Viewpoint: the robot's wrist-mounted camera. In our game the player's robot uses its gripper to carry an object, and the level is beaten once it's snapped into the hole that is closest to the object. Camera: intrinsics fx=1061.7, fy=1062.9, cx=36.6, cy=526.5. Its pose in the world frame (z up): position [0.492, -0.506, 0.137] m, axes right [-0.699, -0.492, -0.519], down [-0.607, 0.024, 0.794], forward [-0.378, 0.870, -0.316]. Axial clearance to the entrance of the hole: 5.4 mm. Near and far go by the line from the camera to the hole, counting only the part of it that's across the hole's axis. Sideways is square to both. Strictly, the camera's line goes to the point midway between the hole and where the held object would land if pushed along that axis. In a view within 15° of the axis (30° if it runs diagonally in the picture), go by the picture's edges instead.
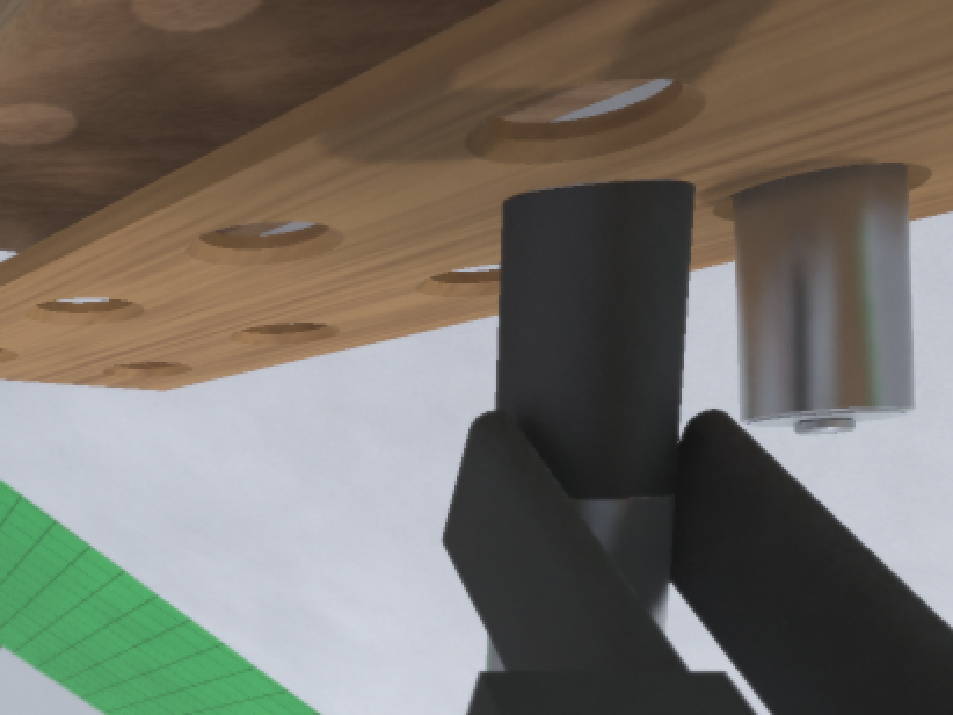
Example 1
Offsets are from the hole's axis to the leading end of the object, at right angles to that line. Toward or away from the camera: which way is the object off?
Away from the camera
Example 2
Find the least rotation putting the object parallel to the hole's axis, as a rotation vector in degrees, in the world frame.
[7, 6, 5]
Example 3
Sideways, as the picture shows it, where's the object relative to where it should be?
Too far right
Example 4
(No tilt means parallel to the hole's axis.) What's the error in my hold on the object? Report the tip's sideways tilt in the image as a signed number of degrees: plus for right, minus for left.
4°
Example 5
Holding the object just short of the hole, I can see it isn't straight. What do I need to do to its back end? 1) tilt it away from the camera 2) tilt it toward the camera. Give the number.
2
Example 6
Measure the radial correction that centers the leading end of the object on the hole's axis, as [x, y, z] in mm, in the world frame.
[1.0, 0.4, 0.8]
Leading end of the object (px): x=595, y=190
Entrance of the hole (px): x=580, y=125
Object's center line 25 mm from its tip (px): x=580, y=486
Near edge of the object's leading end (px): x=594, y=181
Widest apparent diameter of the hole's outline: 202 px
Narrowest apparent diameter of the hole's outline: 60 px
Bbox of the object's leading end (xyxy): [502, 177, 694, 202]
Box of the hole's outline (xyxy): [484, 87, 682, 157]
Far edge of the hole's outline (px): x=581, y=153
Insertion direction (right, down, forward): [-0.02, -1.00, 0.02]
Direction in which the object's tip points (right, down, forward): [-0.04, -0.98, -0.17]
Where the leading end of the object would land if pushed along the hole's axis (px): x=593, y=126
